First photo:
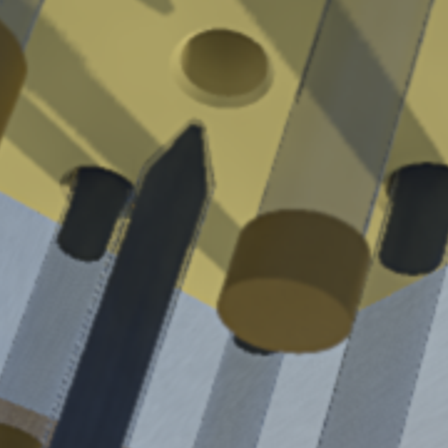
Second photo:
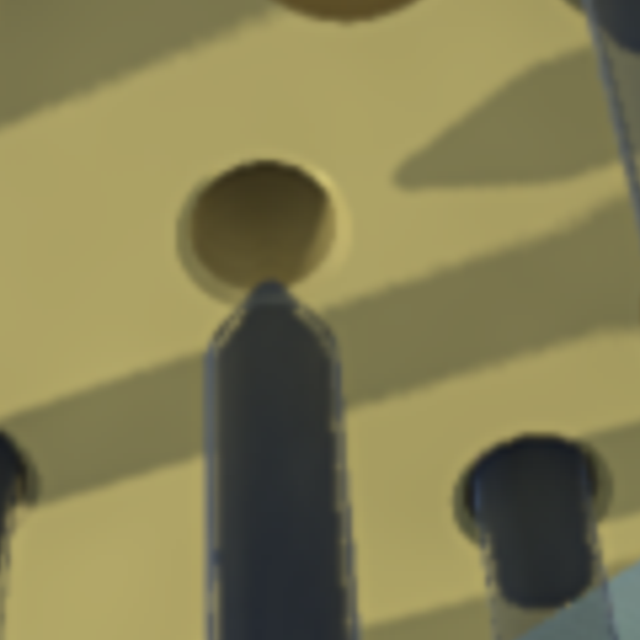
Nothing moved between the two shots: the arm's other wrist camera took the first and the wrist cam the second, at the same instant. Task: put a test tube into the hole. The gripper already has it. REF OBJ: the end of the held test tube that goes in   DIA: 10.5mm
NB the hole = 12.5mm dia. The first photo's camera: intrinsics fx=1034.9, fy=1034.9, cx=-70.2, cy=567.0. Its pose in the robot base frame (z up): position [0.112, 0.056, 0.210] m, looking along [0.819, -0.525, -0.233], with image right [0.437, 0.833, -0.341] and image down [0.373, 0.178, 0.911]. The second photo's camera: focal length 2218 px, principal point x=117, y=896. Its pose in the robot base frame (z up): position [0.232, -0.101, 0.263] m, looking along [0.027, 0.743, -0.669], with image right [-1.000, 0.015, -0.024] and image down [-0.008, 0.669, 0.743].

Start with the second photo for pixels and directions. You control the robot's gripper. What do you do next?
It's lined up and straight, so push it straight in.

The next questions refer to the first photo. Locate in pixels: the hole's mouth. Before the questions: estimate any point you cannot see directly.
x=221, y=70

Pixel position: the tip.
x=196, y=125

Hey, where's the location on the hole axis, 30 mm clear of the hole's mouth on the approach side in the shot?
x=160, y=246

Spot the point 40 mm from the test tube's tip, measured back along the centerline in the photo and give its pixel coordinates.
x=111, y=371

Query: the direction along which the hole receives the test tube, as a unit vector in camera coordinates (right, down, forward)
[0.34, -0.91, 0.23]

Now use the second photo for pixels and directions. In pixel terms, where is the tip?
x=269, y=293

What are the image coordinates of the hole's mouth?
x=263, y=235

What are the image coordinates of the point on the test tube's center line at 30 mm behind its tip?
x=278, y=527

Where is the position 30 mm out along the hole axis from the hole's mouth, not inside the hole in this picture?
x=271, y=451

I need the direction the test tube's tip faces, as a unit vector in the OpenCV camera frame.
[0.02, -0.74, 0.67]

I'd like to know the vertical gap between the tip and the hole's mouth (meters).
0.010 m

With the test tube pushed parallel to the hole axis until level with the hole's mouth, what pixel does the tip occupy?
x=267, y=227

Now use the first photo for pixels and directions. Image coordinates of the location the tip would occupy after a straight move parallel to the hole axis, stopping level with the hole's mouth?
x=216, y=69
